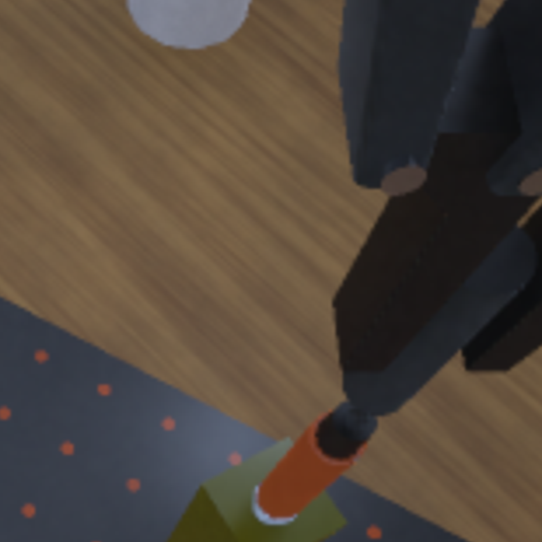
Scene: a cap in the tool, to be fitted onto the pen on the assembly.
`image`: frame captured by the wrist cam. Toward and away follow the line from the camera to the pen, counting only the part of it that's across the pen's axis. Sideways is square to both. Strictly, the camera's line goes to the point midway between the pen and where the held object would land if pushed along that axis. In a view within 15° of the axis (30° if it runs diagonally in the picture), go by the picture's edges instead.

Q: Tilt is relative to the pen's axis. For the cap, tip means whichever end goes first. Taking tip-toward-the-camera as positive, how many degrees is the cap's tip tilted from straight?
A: -2 degrees
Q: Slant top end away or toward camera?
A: away
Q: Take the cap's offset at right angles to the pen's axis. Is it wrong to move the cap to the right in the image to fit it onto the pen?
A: No
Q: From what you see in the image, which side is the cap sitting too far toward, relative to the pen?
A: The left
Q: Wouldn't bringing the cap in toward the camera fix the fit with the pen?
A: Yes
